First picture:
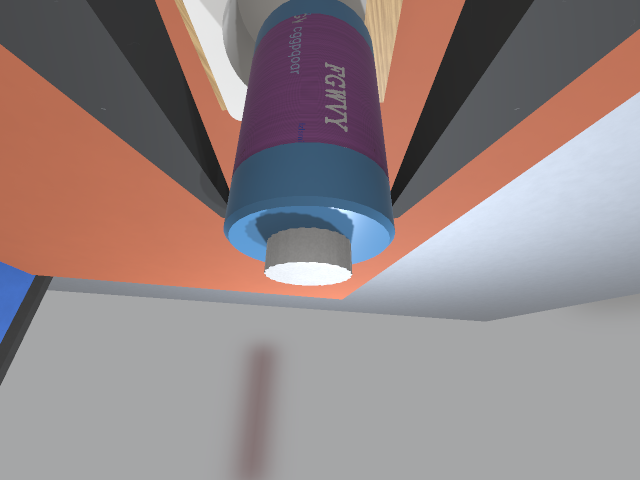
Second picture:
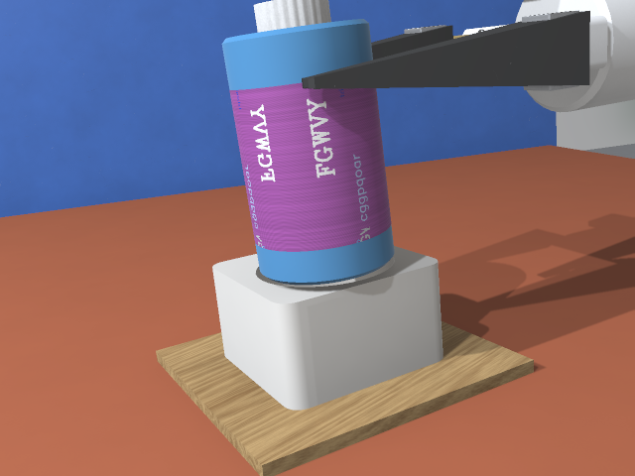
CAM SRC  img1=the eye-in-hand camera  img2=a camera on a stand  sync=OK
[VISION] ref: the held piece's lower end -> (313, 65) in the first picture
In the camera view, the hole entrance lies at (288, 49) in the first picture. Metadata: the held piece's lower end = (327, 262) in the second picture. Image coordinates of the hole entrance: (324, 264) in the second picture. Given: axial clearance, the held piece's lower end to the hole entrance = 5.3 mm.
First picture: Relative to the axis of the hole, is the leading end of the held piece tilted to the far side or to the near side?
near side
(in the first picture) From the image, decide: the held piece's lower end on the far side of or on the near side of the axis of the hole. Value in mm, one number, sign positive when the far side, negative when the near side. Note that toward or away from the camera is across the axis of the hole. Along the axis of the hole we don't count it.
3.3
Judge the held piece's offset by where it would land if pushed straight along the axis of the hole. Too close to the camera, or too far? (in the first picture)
Too far.
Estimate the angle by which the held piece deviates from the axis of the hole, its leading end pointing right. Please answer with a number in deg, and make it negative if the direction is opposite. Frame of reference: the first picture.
-0.7
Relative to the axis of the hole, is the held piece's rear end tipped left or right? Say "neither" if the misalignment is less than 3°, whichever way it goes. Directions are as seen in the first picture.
neither
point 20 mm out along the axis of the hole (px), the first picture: (285, 72)
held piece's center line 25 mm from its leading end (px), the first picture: (312, 96)
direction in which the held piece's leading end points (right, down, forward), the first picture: [0.02, -0.91, 0.41]
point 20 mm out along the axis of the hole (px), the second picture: (321, 225)
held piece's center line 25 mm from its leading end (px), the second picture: (320, 211)
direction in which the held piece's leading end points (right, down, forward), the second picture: [0.14, 0.95, 0.27]
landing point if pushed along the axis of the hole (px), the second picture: (328, 272)
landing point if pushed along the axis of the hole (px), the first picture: (313, 59)
